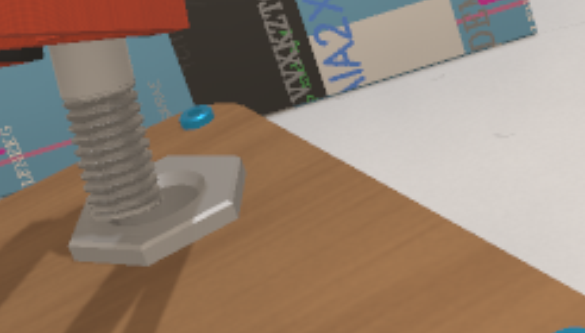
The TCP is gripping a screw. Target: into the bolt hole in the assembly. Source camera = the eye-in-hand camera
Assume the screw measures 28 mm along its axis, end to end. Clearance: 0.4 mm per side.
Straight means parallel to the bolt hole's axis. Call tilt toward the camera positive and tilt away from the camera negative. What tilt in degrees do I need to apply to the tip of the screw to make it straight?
-9°

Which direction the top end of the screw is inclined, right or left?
It is inclined to the right.

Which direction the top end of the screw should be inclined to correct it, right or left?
It should be inclined to the left.

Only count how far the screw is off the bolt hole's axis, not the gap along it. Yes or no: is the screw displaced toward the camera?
Yes

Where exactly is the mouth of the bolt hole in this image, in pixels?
[155, 197]

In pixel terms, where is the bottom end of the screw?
[127, 208]

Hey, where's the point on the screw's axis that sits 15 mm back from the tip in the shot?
[93, 69]

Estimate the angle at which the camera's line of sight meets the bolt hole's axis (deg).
66 deg

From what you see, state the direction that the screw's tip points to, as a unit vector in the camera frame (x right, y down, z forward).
[0.21, 0.96, 0.15]

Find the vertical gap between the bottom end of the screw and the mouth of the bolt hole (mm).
0.9 mm

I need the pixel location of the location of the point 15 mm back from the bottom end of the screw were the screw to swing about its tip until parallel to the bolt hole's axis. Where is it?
[75, 80]

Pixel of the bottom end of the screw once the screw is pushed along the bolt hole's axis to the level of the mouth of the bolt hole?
[129, 215]
